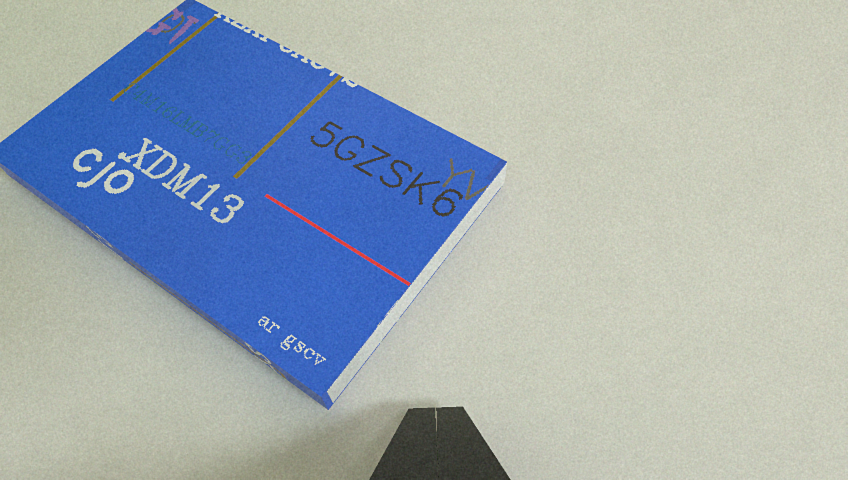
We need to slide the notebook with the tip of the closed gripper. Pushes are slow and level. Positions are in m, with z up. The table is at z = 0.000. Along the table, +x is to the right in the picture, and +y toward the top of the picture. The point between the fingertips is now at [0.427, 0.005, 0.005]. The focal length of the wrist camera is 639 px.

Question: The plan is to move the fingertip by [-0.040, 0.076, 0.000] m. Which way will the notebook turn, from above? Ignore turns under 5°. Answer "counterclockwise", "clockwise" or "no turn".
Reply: counterclockwise

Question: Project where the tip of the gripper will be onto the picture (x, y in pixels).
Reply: [311, 185]

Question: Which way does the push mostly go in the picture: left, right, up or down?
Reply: up

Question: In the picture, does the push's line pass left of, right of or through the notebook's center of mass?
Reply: Right of it

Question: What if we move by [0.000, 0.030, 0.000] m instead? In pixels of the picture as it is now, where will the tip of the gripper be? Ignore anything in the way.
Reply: [435, 312]
